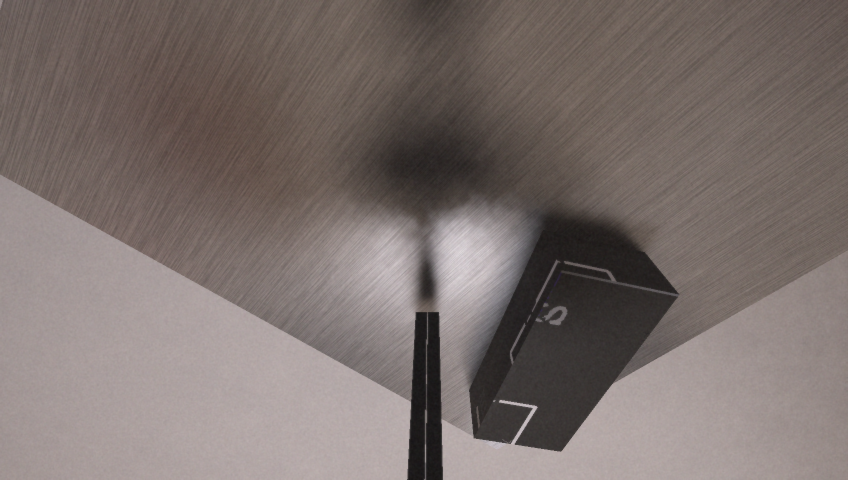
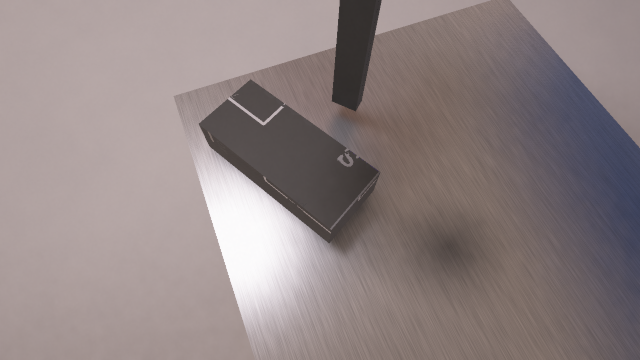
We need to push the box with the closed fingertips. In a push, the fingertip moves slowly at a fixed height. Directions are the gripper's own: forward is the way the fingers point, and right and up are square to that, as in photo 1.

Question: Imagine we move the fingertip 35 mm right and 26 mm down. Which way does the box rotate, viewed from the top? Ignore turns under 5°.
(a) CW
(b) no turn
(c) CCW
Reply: c
